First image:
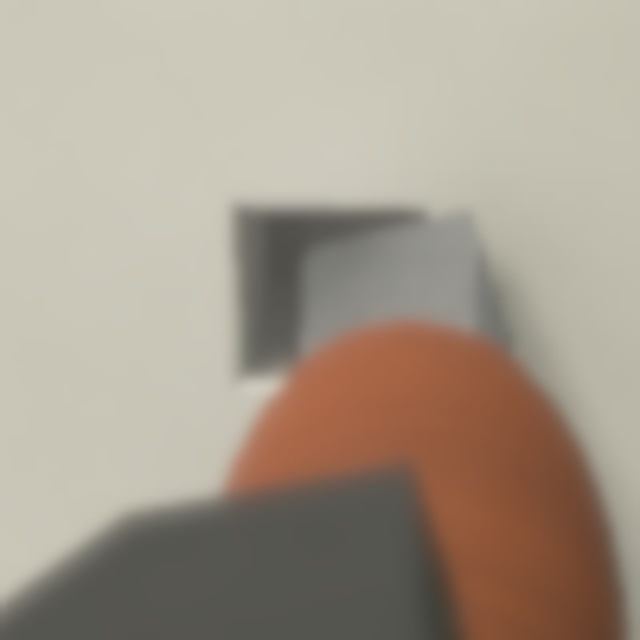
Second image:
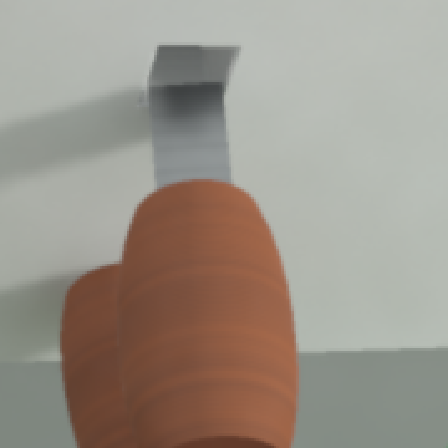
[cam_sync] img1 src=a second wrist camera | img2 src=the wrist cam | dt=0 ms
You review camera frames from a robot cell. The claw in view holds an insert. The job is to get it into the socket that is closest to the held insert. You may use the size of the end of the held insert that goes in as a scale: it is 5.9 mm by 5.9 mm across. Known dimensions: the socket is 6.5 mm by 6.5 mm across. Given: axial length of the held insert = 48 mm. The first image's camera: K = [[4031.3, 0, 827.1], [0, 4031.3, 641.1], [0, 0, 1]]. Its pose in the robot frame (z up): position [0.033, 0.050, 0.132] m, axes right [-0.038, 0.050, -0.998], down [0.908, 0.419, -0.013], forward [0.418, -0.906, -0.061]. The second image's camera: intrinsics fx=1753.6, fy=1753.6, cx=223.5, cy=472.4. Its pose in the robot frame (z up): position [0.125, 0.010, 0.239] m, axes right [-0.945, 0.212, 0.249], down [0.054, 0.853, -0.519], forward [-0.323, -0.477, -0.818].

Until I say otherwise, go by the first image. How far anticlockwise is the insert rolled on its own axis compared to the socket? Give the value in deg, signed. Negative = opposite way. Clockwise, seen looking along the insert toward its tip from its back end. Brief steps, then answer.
Across its tip, its midline runs from (331, 318) to (494, 278)
Matched to the socket, that would run from (327, 298) to (497, 298)
So it's rolled about 16° anticlockwise
Final answer: 16

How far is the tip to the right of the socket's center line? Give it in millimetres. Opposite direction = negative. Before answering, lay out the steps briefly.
Tip at (412, 298), socket at (334, 299)
Gap along the axis ≈ 0.6 mm
Pushed straight in, it lands at (413, 292)
Its miss has a component of 77.1 px to the right
Scale that way ≈ 28.96 px/mm
Offset = 77.1 / 28.96 = 2.7 mm
Final answer: 2.7

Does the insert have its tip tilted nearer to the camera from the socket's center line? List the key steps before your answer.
If it were straight, the insert would be seen about 20° from end-on
It's seen about 27° from end-on
Its back end leans 27 - 20 = 7° further from the camera, so its tip points nearer to the camera
Final answer: yes

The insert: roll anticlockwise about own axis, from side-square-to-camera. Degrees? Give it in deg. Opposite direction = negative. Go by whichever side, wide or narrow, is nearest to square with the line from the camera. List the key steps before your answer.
Across its tip, its midline runs from (331, 318) to (494, 278)
Square to the camera, that would run from (327, 297) to (497, 298)
So it's rolled about 16° anticlockwise
Final answer: 16

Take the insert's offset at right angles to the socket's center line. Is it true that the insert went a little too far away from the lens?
No

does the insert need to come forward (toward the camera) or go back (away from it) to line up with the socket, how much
back, 0.7 mm

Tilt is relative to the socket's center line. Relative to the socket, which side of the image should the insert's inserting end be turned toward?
Right

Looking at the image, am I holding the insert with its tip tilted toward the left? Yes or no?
Yes
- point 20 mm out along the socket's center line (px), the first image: (294, 525)
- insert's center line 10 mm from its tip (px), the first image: (412, 439)
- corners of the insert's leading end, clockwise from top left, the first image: (306, 245), (471, 204), (516, 350), (355, 390)
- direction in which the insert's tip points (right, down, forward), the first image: [-0.09, -0.53, 0.84]
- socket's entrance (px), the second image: (188, 77)
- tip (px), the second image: (186, 107)
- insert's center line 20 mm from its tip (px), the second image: (204, 314)
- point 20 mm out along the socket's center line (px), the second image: (243, 280)
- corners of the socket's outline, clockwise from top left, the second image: (158, 46), (237, 48), (217, 106), (140, 104)
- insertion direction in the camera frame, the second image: [-0.21, -0.85, 0.48]
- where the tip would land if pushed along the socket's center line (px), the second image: (184, 101)

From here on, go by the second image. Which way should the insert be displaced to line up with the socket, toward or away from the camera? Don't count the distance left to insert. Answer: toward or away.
toward
